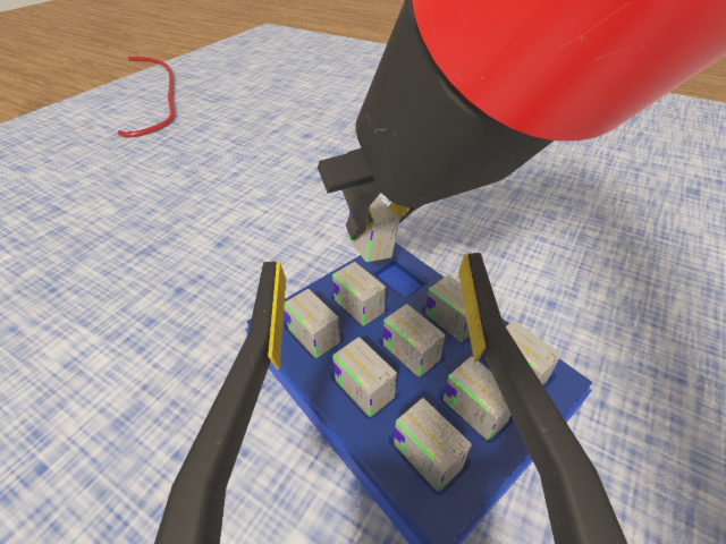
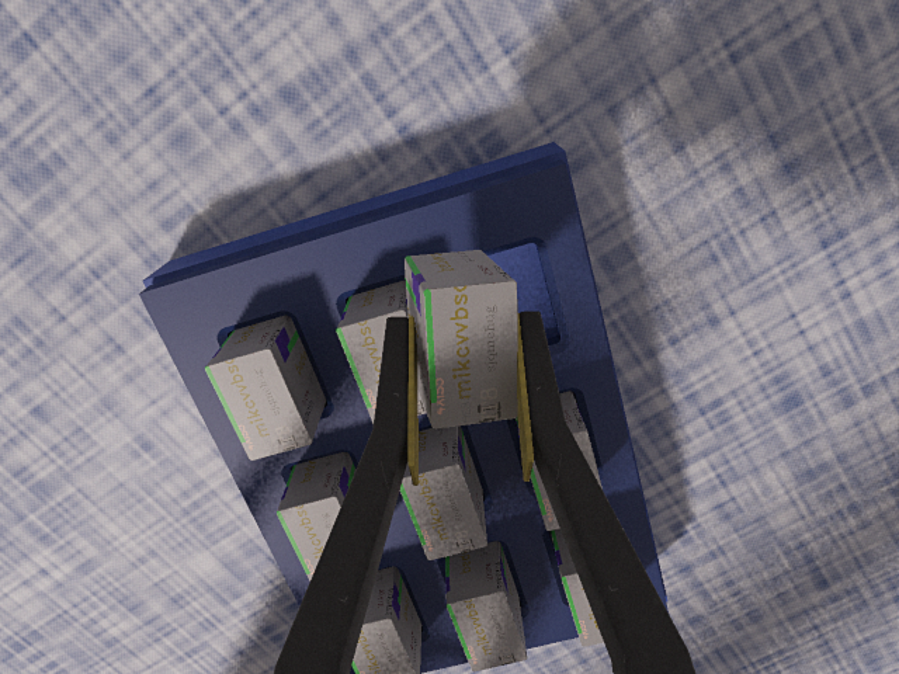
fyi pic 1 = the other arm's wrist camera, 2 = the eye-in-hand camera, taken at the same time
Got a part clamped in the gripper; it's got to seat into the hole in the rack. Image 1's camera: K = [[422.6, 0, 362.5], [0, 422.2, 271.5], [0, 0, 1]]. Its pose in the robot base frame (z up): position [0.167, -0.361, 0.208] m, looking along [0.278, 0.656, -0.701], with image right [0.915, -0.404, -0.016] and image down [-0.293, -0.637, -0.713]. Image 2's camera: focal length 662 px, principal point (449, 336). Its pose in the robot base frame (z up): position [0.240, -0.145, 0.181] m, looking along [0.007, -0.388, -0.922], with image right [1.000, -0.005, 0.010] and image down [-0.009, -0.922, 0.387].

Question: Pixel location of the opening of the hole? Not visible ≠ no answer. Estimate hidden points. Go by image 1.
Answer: (399, 275)
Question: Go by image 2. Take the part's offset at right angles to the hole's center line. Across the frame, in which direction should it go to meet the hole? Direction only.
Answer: right
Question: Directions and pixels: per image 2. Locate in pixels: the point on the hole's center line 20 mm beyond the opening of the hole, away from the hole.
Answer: (525, 336)
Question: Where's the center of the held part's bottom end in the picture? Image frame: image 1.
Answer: (368, 246)
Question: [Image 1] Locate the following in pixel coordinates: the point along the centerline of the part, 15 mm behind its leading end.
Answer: (372, 223)
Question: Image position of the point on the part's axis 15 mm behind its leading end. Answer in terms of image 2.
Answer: (461, 338)
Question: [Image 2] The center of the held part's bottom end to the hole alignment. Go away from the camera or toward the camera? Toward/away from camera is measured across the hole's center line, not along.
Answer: Away
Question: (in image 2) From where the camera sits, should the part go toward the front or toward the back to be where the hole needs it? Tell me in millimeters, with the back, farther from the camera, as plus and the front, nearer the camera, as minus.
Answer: +10.0 mm
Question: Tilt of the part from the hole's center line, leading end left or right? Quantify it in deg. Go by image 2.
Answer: Left, 11.0 degrees
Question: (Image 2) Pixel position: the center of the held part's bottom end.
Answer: (446, 314)
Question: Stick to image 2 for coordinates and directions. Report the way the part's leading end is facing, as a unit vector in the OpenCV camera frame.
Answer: [-0.19, -0.34, 0.92]
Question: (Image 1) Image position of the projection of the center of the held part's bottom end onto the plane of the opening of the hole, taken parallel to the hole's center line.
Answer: (368, 276)
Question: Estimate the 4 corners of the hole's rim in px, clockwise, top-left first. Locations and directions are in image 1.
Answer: (373, 270), (394, 257), (426, 281), (405, 295)
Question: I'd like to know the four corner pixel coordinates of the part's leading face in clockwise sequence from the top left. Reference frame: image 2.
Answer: (403, 256), (482, 249), (486, 367), (412, 376)
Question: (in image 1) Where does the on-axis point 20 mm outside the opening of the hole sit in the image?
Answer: (401, 251)
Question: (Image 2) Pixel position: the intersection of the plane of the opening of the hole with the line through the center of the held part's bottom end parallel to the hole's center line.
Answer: (446, 279)
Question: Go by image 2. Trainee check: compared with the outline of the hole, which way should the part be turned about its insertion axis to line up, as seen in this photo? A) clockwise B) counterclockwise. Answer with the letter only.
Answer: B
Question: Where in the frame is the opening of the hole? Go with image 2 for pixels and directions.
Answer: (516, 305)
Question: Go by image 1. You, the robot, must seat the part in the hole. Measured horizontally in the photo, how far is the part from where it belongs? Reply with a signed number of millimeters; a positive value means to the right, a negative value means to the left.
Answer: -18.8 mm
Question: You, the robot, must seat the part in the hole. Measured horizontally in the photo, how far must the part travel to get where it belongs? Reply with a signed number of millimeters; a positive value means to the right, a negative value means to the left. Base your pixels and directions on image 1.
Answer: +18.8 mm
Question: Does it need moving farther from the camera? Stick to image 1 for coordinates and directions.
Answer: Yes.
